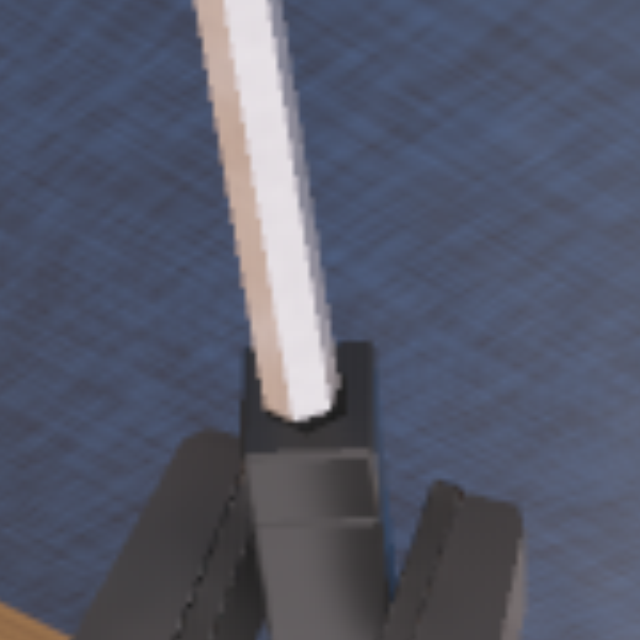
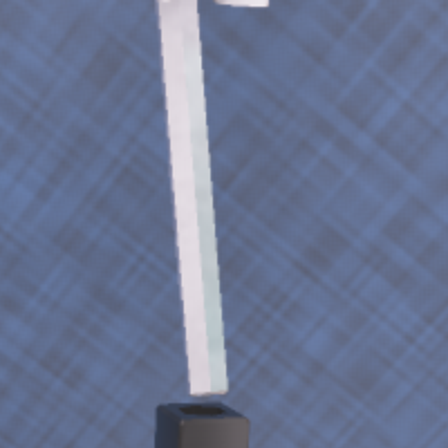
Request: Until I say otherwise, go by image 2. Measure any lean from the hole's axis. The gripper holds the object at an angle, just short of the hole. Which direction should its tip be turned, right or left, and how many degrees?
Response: Left, 7.7 degrees
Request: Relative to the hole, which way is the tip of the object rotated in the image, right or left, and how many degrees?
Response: Right, 7.7 degrees
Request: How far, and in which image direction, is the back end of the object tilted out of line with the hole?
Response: 7.7° to the left
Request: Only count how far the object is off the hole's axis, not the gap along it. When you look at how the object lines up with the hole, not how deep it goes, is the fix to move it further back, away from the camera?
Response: Yes
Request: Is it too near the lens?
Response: Yes
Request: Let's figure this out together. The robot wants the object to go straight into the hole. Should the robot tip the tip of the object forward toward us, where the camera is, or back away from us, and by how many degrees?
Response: Back away from us, 12.0 degrees.
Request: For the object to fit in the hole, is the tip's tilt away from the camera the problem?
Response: No
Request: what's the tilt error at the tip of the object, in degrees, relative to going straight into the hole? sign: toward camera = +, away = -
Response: +12.0°
